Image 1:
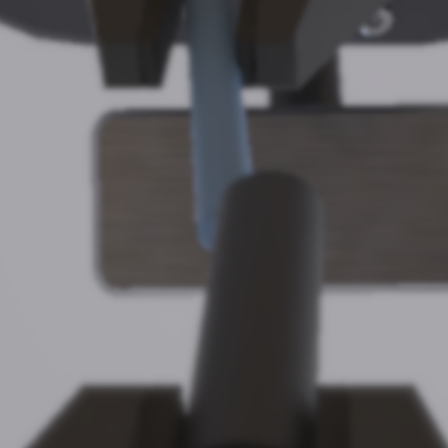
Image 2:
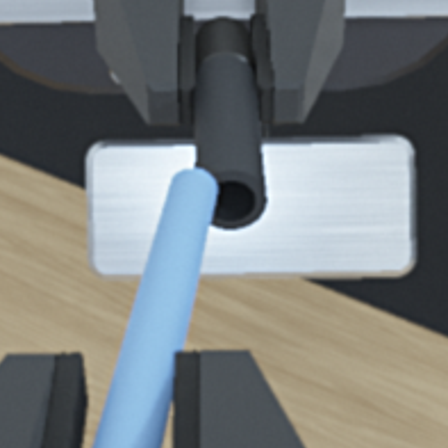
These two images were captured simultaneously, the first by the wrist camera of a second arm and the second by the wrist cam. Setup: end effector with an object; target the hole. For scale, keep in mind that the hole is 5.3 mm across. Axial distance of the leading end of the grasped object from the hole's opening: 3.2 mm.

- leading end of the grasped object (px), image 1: (228, 233)
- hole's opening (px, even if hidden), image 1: (271, 213)
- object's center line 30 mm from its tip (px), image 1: (211, 44)
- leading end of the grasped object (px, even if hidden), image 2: (194, 184)
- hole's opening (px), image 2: (230, 201)
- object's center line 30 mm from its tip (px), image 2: (132, 425)
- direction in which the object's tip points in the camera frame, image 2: [0.13, -0.56, 0.82]
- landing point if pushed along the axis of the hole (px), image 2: (194, 166)
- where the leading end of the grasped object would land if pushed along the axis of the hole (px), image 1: (224, 260)
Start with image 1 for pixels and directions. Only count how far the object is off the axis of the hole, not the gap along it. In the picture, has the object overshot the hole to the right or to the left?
It has overshot to the left.
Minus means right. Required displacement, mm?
-3.0 mm
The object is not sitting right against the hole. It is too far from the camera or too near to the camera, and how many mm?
Too far from the camera, by 4.9 mm.
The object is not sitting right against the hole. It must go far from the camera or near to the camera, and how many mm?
Near to the camera, by 4.9 mm.
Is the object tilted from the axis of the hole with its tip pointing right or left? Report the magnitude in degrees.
right, 8°
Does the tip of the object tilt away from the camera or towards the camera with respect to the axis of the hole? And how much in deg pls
towards, 1°
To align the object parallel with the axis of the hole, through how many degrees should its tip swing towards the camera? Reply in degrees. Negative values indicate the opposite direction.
-1
